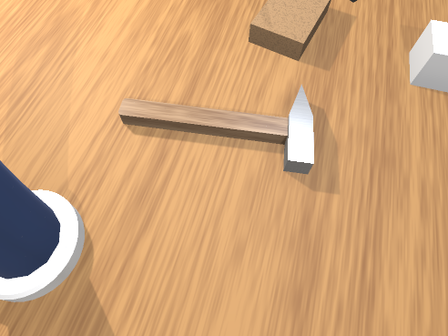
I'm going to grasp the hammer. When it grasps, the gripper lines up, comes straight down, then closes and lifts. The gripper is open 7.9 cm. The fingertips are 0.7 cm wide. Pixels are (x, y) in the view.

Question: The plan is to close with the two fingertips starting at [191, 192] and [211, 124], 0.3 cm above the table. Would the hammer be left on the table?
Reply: Yes
